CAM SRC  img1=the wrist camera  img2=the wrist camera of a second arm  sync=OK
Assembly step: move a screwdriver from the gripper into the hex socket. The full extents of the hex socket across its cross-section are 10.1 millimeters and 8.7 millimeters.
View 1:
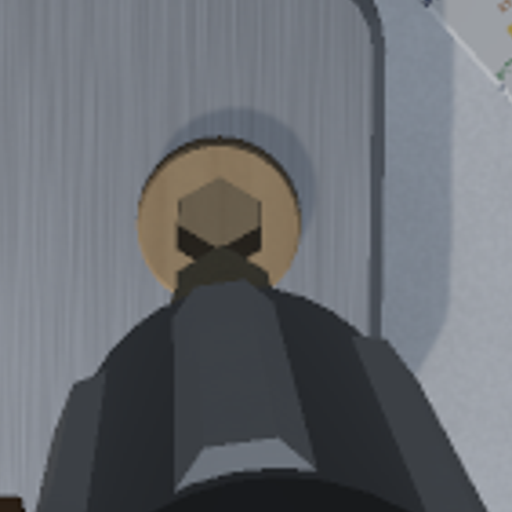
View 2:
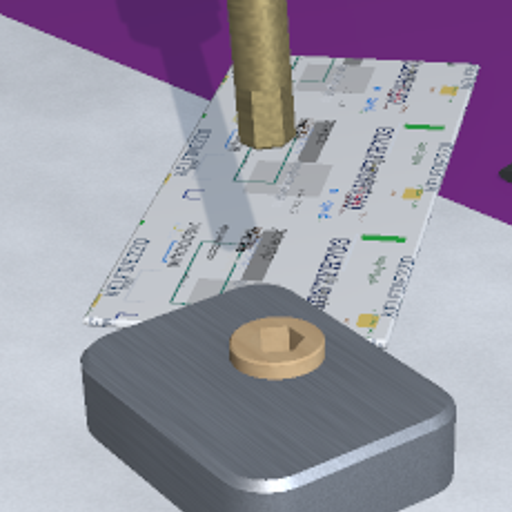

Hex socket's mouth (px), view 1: (218, 225)
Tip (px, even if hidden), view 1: (221, 297)
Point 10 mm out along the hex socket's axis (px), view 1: (218, 247)
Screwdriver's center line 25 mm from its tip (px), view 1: (227, 337)
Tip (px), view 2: (267, 142)
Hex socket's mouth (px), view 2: (276, 339)
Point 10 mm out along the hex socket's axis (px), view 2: (275, 288)
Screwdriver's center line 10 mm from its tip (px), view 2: (263, 82)
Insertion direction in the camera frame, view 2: [0.04, 0.78, 0.63]
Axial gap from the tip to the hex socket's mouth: 36.3 mm
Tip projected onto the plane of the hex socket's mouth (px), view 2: (273, 335)
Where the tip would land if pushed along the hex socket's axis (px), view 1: (223, 210)

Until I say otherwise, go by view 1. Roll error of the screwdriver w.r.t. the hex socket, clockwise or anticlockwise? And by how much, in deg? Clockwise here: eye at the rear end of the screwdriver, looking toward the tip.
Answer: 1° anticlockwise

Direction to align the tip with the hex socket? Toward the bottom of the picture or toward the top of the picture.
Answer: Down

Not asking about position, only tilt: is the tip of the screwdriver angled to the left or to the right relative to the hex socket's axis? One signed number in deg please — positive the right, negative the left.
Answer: -1

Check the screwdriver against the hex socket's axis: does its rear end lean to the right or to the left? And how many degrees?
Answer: 1° right

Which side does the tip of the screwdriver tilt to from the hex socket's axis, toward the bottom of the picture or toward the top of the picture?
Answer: Down

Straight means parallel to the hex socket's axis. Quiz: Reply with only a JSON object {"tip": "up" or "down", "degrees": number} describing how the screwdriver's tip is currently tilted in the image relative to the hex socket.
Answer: {"tip": "down", "degrees": 6}

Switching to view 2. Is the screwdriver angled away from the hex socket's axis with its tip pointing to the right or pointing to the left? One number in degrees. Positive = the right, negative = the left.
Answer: 3

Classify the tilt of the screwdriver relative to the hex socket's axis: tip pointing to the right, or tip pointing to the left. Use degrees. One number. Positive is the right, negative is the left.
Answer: 3
